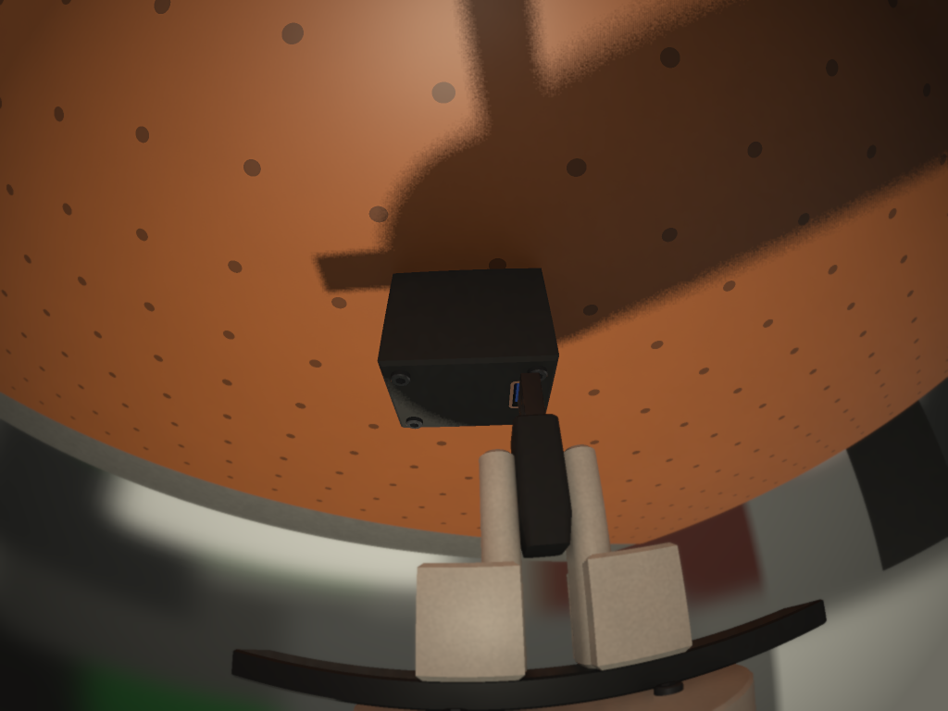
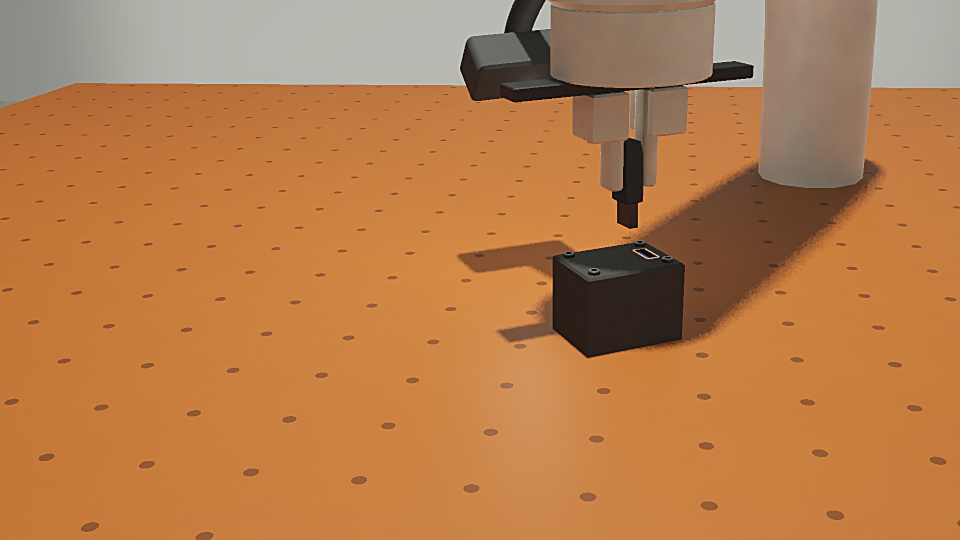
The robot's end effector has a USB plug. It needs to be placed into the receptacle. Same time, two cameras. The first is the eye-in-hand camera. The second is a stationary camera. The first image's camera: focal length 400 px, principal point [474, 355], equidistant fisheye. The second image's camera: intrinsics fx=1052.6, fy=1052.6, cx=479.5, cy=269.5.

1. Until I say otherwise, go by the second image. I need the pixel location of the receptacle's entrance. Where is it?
[645, 253]
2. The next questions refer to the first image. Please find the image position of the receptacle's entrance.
[521, 395]
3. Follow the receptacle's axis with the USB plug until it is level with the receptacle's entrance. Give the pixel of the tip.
[524, 359]
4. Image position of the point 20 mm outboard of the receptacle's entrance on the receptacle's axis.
[527, 458]
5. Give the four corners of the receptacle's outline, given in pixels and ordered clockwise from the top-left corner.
[514, 383], [532, 382], [528, 406], [511, 406]
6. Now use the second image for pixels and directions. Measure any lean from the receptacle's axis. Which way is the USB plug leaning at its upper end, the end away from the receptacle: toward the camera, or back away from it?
Back away from it
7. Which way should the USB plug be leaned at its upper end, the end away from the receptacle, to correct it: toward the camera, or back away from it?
Toward the camera
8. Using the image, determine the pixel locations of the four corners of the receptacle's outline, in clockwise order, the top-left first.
[634, 250], [643, 248], [657, 256], [647, 258]
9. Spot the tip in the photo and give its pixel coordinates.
[627, 225]
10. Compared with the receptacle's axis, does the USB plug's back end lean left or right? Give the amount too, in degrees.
1 deg left
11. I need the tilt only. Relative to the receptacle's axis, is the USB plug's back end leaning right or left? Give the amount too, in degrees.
1 deg left
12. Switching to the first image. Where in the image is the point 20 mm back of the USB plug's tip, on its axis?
[536, 461]
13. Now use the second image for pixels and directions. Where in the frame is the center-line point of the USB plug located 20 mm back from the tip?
[627, 183]
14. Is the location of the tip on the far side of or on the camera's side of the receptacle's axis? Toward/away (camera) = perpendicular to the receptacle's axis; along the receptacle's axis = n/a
Far side
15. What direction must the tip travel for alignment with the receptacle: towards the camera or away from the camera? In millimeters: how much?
14.3 mm towards
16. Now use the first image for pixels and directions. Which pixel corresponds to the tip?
[528, 387]
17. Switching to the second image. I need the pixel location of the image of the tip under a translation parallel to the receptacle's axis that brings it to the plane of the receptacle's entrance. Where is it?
[626, 243]
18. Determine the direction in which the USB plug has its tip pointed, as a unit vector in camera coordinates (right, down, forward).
[0.04, 0.95, 0.31]
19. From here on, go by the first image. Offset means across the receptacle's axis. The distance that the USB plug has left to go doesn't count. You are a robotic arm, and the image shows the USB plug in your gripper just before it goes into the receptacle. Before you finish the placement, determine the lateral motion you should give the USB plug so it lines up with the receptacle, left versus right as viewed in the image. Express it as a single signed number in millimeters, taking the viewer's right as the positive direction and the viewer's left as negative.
-1.9 mm
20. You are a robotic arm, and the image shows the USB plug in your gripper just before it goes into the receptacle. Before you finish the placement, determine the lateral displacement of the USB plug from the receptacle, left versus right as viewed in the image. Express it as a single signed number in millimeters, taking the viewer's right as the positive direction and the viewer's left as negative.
+1.9 mm
